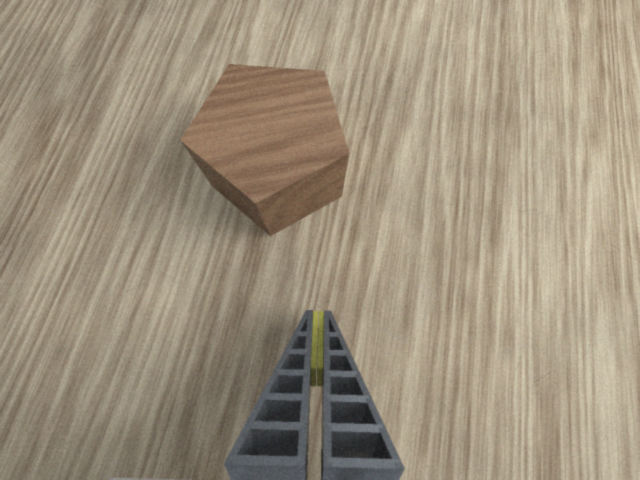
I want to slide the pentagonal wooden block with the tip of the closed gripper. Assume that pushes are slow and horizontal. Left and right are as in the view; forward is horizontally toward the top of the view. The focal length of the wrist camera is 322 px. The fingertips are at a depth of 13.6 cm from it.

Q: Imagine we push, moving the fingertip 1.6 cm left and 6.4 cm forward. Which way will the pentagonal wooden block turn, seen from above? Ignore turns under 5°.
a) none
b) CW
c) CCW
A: a
